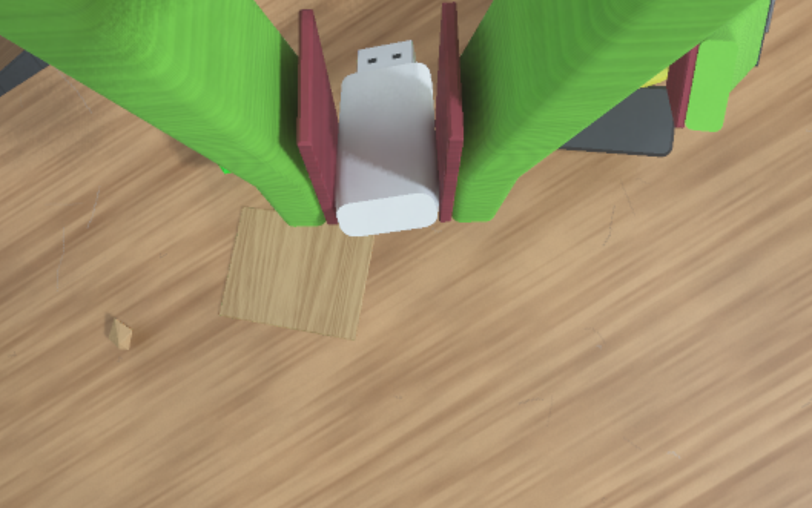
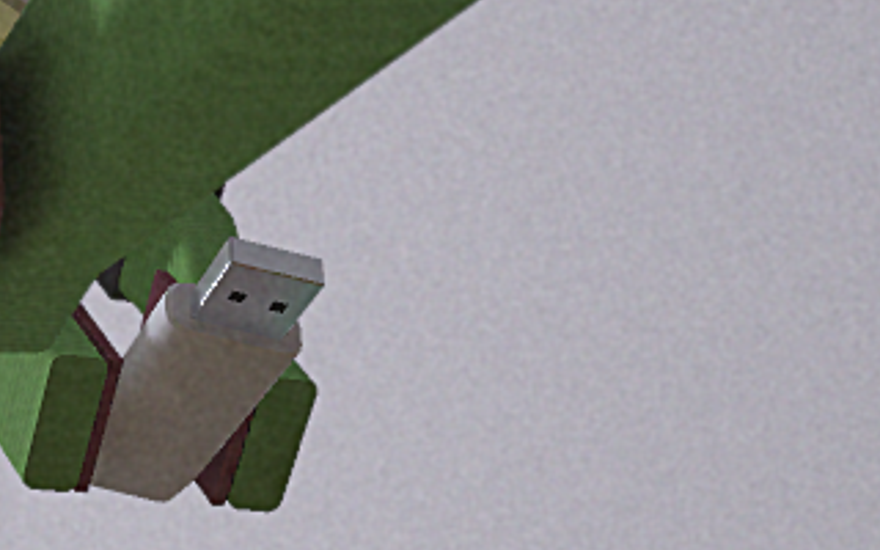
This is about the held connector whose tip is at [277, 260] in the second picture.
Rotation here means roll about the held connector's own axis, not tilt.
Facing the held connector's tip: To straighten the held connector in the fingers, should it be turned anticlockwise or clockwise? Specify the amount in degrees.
Anticlockwise, 9°
